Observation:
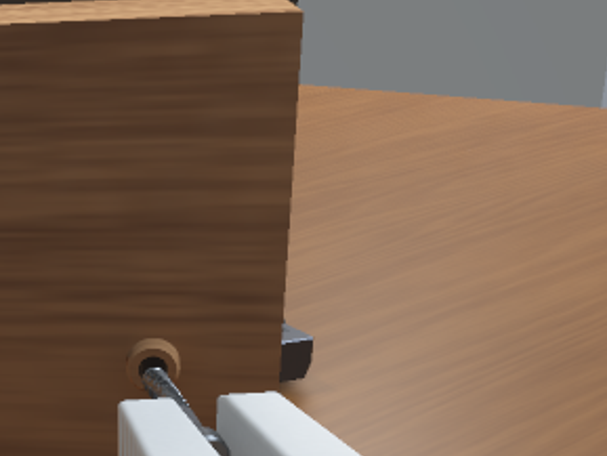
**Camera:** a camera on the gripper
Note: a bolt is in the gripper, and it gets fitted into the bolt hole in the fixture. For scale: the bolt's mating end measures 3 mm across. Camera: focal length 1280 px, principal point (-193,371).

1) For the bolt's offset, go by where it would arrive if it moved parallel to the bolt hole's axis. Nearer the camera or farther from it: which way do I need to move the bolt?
Farther from it.
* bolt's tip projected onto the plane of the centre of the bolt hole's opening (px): (153,363)
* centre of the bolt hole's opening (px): (153,369)
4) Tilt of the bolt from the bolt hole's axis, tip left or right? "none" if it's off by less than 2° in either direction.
left
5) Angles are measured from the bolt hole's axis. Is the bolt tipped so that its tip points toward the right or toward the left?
Its tip points toward the left.
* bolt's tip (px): (154,379)
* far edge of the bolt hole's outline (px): (153,383)
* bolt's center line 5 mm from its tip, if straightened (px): (155,394)
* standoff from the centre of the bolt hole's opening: 5.5 mm
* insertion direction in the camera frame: [0.23, -0.34, 0.91]
